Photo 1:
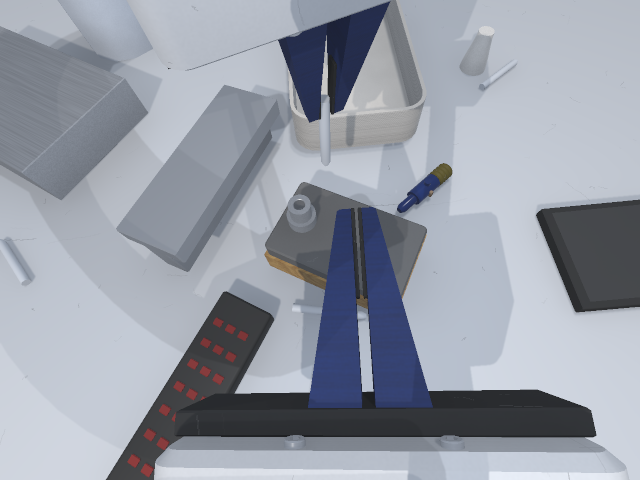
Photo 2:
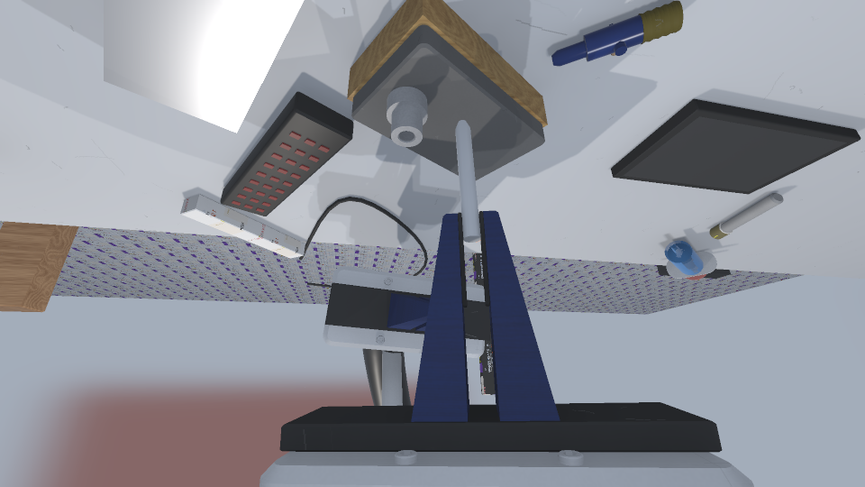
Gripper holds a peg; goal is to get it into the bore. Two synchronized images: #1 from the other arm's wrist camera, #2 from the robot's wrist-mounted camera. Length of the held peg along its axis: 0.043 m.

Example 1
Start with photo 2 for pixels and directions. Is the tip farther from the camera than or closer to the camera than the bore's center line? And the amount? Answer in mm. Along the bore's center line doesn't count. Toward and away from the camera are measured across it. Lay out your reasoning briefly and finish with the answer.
Photo 2: tip at (462, 122), bore at (406, 136)
Photo 1: tip at (326, 164), bore at (299, 204)
Let g be the gap along the axis, d the offset away from photo 2's camera, and s the offset to the right in photo 2
s ≈ 20.1 mm
In photo 2 it looks -5.3 mm out along the axis: 0.77 g + 0.63 d - 0.06 s = -5.3
In photo 1 it looks 17.7 mm out along the axis: 0.52 g - 0.85 d + 0.09 s = 17.7
Solving: g = 6.7 mm, d = -14.6 mm
So: 14.6 mm closer
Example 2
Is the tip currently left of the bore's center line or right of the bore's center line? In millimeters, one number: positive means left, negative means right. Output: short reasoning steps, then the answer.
Tip at (462, 122), bore at (406, 136)
Gap along the axis ≈ 6.7 mm
Pushed straight in, it lands at (461, 107)
Its miss has a component of 55.0 px right
Scale that way ≈ 2.74 px/mm
Offset = 55.0 / 2.74 = 20.1 mm
So: -20.1
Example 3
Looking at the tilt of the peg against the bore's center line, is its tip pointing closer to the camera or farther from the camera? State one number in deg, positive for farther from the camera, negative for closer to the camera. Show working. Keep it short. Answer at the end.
If it were straight, the peg would be seen about 49° from end-on
It's seen about 49° from end-on
Its tail end leans 49 - 49 = 0°
So: 0
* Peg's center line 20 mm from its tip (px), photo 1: (325, 137)
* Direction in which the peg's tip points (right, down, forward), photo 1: [0.04, 0.43, 0.90]
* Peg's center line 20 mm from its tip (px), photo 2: (466, 172)
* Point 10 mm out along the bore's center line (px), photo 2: (406, 158)
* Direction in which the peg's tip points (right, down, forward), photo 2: [-0.04, -0.92, 0.38]
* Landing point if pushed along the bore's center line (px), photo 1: (326, 171)
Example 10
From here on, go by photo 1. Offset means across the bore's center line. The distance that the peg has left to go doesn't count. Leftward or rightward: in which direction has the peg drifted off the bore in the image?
Rightward
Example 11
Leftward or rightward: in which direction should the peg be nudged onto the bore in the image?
Leftward
